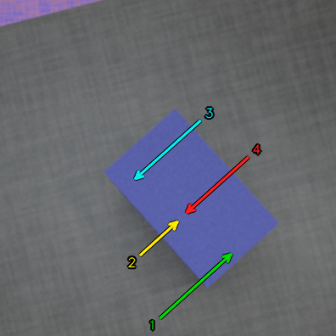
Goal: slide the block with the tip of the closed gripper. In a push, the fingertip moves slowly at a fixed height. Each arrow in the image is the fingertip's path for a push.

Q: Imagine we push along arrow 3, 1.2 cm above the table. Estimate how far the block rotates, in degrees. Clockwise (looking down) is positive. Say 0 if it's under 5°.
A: -40
